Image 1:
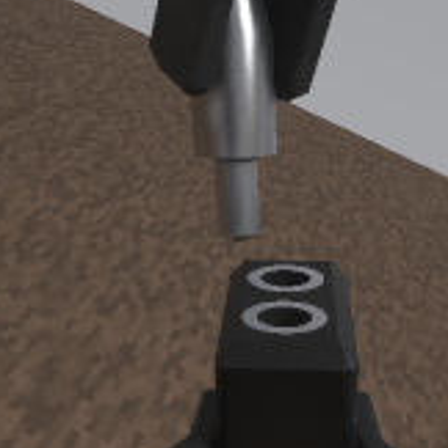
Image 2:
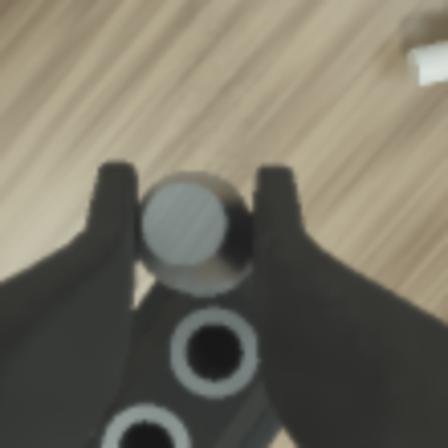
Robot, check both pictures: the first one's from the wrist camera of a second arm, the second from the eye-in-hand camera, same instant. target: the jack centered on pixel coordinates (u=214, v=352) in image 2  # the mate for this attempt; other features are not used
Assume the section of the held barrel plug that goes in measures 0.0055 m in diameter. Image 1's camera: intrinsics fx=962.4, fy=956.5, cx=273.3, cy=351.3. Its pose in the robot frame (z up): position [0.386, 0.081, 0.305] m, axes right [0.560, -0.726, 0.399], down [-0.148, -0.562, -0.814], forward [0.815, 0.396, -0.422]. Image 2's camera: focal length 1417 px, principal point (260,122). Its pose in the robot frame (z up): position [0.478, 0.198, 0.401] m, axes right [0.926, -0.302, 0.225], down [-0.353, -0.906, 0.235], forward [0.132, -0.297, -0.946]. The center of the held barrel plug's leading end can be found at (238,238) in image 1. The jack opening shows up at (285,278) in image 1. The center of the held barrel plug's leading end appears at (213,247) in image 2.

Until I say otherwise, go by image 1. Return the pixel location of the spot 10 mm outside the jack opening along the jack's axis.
(287,199)

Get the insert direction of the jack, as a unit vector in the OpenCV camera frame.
[-0.01, 0.91, 0.41]

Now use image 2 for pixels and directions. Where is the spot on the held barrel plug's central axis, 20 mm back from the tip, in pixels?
(197,234)

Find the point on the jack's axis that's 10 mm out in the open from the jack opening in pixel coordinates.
(203,366)

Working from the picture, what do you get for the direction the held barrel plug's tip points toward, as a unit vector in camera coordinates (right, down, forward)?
[0.04, 0.15, 0.99]

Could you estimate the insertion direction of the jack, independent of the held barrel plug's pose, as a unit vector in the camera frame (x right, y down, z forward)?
[0.08, 0.02, 1.00]

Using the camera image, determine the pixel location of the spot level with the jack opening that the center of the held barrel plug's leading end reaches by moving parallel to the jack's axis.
(215,246)

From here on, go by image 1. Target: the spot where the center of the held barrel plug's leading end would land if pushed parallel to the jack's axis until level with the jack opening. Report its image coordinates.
(238,253)

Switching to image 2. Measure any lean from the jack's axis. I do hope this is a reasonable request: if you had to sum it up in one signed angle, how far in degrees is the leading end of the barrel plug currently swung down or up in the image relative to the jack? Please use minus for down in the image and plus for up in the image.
-7°

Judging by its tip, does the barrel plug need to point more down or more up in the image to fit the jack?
up

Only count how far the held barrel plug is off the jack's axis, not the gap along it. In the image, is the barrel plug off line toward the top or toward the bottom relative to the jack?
Toward the top

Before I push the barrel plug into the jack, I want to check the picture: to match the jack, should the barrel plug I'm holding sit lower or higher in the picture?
lower

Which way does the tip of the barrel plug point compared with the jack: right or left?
Left
